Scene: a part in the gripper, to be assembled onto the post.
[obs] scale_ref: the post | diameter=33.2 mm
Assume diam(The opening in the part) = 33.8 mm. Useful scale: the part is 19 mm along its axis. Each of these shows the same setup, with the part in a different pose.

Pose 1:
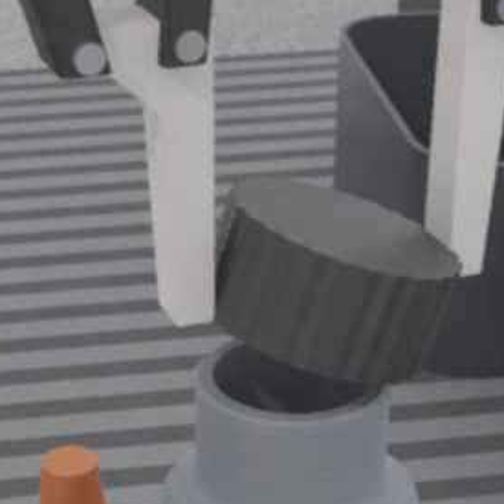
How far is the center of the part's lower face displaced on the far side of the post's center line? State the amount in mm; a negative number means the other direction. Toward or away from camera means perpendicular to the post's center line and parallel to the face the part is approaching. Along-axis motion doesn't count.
1.3

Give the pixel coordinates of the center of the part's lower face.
(309, 327)

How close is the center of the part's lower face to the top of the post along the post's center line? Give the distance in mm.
8.1 mm

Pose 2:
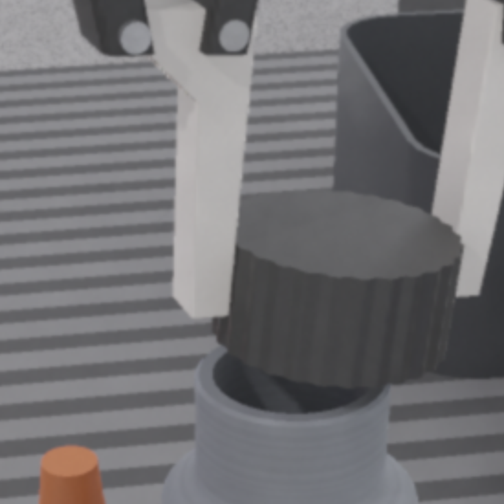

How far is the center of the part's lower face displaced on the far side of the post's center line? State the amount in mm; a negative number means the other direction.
3.2

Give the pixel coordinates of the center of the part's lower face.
(328, 334)

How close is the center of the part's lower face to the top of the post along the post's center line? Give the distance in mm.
5.9 mm

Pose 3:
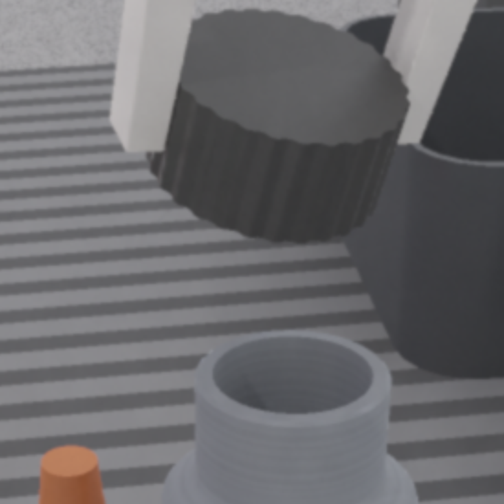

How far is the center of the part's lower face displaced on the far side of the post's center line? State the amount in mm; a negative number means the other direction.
13.4

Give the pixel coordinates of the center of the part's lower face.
(262, 170)

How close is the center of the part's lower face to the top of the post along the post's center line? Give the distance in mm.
31.0 mm

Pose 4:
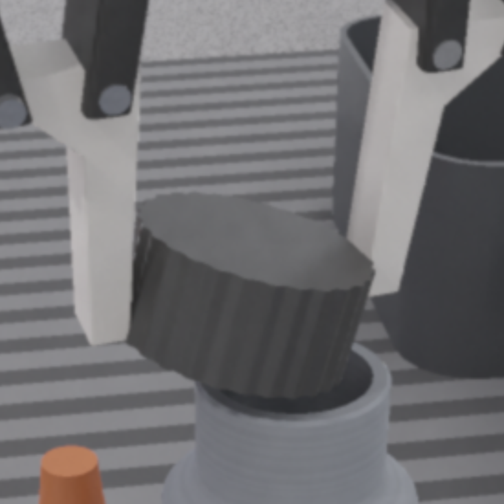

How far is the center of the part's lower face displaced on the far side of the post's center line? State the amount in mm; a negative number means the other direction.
-1.9

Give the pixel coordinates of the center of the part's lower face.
(228, 342)

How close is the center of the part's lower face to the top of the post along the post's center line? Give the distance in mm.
6.9 mm

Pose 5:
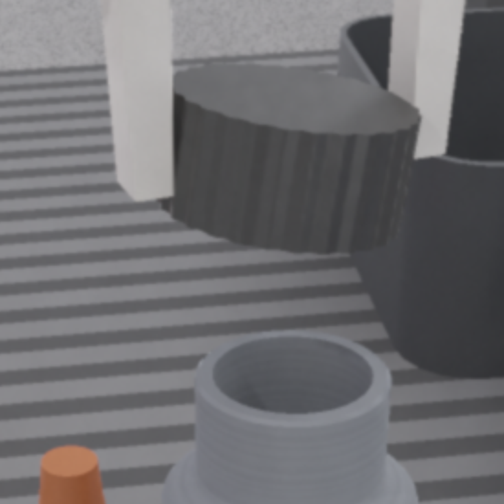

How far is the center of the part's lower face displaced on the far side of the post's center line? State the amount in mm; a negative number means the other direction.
2.2

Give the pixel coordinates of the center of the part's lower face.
(277, 210)

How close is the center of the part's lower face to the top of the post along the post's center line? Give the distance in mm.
28.7 mm

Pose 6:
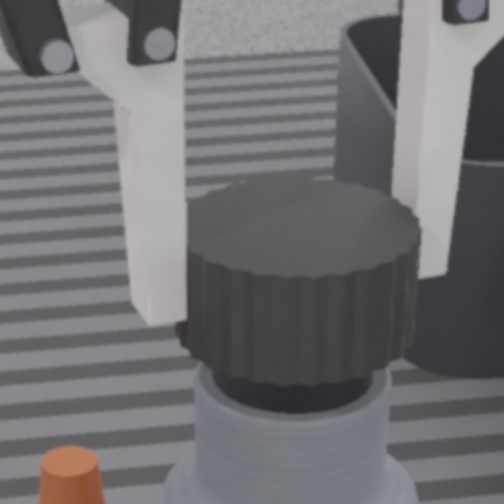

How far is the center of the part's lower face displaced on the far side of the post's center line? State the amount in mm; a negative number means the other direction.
0.0

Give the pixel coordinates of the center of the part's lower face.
(293, 327)

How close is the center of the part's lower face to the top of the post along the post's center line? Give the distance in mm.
8.7 mm

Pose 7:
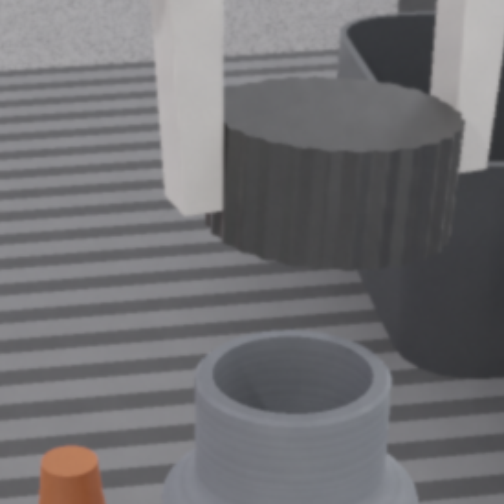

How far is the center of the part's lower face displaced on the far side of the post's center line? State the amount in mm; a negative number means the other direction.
3.0

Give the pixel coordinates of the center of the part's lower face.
(327, 224)

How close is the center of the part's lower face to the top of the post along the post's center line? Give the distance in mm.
26.1 mm

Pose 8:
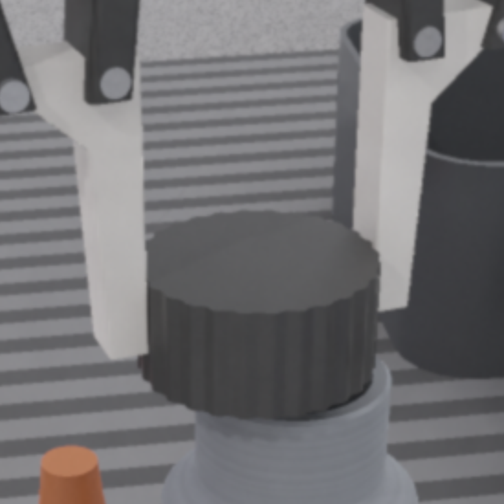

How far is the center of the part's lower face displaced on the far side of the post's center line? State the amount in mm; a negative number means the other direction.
-1.7

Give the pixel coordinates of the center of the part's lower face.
(256, 359)

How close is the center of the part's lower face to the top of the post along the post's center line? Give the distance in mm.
3.4 mm
